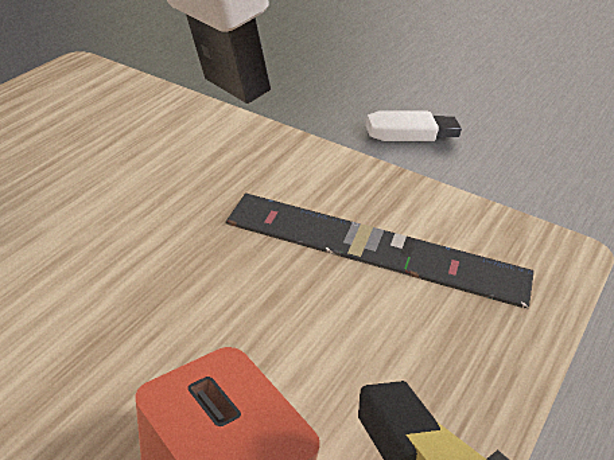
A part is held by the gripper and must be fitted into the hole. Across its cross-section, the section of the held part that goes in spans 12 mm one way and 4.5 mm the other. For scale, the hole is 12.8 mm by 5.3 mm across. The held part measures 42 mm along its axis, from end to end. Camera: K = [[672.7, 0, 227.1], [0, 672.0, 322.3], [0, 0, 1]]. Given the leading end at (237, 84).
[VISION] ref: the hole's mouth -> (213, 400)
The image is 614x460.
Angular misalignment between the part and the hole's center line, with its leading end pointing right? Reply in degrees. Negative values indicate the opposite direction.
16
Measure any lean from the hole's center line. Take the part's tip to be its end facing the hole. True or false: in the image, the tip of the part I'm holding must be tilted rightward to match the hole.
False
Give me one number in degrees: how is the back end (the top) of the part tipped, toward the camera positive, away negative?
+4°
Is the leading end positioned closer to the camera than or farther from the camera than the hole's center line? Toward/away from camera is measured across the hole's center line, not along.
closer
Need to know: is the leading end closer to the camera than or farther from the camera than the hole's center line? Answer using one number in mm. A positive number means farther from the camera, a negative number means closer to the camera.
-2.1
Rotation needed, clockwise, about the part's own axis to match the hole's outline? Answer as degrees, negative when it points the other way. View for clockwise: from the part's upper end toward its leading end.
0
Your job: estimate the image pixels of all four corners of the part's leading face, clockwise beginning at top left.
(204, 79), (227, 65), (272, 90), (247, 105)
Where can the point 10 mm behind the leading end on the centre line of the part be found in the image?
(220, 20)
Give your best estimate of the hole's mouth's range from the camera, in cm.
16.0 cm
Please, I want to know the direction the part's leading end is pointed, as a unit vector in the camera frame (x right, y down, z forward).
[0.24, 0.63, 0.74]
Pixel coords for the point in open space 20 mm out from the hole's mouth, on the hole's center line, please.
(216, 343)
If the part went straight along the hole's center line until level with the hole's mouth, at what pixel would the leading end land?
(220, 408)
